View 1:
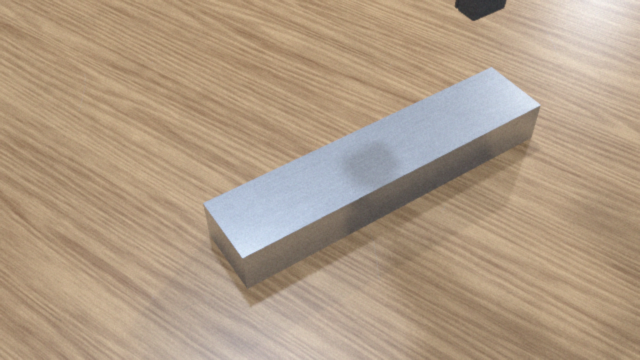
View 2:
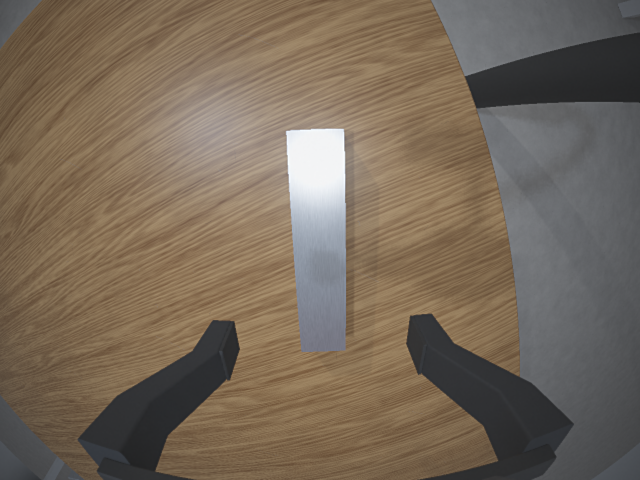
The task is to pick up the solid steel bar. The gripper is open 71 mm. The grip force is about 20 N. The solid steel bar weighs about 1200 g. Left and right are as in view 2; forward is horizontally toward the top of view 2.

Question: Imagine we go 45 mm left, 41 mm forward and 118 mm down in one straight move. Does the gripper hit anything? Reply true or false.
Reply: true
